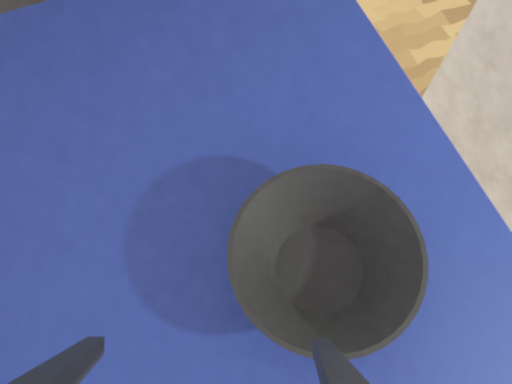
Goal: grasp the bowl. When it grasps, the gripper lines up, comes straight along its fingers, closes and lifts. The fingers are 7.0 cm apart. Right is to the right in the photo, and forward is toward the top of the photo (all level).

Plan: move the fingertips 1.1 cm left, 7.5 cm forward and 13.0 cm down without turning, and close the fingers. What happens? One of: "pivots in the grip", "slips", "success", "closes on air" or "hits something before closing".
pivots in the grip

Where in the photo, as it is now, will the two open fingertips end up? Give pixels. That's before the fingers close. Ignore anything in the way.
(167, 242) and (269, 242)

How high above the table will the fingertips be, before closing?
3.9 cm

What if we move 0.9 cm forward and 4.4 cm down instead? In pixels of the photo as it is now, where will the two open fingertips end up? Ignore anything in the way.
(141, 329) and (300, 331)

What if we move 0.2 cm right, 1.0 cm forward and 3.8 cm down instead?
(142, 324) and (306, 326)

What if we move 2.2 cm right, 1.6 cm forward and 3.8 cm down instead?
(190, 311) and (352, 312)

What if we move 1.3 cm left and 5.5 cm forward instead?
(90, 194) and (270, 194)

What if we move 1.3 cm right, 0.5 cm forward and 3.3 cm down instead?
(165, 337) and (335, 338)

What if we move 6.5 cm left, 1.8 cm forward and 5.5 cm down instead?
(12, 312) and (159, 313)

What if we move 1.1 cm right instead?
(136, 344) and (345, 346)
